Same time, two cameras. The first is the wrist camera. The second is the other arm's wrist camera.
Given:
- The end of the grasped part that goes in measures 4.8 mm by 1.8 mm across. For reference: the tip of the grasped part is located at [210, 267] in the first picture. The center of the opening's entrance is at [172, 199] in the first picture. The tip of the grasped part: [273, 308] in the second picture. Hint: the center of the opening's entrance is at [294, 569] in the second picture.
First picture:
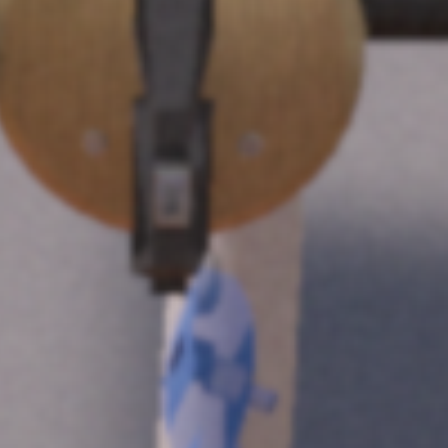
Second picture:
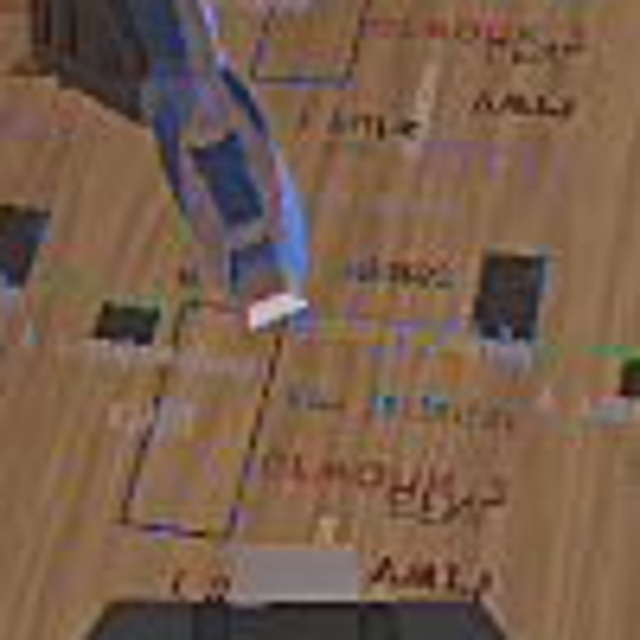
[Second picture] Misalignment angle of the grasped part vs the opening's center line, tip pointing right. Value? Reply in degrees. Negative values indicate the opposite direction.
11
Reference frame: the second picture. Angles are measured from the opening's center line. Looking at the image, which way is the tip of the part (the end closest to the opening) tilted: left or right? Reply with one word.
right
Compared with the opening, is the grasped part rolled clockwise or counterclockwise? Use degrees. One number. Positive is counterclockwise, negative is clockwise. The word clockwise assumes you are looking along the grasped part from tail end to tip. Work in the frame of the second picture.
-20
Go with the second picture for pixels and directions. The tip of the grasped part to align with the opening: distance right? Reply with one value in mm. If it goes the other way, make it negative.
1
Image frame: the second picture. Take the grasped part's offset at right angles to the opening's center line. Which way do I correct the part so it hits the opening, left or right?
right
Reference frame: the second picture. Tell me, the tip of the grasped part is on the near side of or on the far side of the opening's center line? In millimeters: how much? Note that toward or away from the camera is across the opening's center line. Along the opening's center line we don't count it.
near side, 5 mm
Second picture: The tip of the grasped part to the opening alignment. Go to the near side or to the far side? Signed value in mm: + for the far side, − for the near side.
5
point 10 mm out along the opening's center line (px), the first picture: [171, 221]
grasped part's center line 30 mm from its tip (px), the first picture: [208, 411]
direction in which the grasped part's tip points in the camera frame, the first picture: [0.05, -0.39, 0.92]
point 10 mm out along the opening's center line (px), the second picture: [293, 474]
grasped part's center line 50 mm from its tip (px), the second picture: [178, 36]
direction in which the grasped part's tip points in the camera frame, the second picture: [0.17, 0.36, -0.92]
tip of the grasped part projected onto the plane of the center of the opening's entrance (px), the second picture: [271, 509]
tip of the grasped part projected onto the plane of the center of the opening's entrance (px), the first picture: [206, 210]
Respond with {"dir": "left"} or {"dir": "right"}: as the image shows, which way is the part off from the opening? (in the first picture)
{"dir": "right"}
